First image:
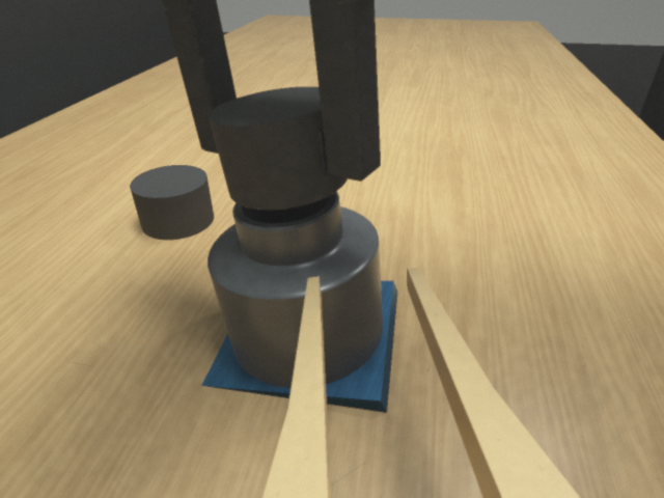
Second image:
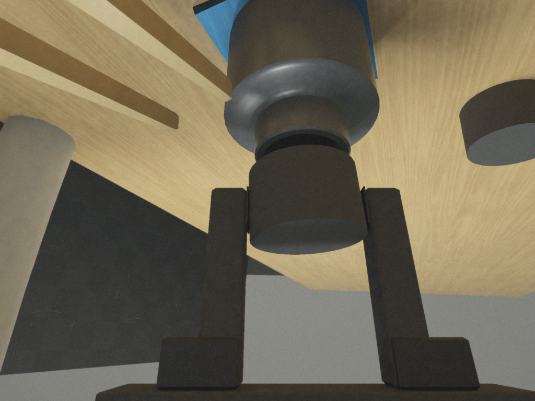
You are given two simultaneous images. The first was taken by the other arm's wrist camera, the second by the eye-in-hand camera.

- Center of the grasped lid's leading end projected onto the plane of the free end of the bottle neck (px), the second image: [300, 161]
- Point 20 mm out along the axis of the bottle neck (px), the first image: [277, 150]

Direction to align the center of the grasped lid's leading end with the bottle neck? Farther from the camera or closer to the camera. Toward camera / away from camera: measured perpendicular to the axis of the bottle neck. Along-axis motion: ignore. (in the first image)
Closer

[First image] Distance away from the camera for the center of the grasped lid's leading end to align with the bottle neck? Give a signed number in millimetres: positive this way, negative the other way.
-2.2

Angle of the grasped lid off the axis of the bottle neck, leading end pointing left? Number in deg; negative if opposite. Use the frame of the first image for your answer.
-1

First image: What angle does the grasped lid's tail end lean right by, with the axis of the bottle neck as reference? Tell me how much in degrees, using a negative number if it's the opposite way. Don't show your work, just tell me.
-1
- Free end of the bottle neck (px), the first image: [285, 200]

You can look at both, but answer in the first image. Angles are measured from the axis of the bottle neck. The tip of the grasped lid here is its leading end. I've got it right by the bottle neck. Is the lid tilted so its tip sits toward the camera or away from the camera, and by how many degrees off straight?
Tip toward the camera, 2°

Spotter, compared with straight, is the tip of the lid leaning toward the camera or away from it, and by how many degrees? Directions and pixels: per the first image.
Toward the camera, 2°
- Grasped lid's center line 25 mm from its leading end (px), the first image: [276, 115]
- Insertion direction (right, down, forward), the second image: [0.00, -0.91, 0.42]

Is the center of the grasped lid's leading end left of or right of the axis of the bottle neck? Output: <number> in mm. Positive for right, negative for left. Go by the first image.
2.4

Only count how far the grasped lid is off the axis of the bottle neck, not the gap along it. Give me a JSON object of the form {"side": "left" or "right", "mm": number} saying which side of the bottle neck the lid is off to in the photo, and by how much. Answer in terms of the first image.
{"side": "right", "mm": 2.4}
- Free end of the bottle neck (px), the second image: [302, 157]
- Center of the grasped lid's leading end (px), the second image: [301, 174]
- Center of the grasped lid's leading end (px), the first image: [289, 181]
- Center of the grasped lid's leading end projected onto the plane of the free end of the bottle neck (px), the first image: [291, 197]
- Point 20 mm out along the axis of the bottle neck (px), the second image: [304, 200]
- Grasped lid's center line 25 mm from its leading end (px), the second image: [306, 230]
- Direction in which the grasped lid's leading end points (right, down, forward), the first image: [0.13, 0.84, 0.53]

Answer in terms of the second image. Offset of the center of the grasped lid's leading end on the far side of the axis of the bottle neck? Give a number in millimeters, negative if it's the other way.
3.2
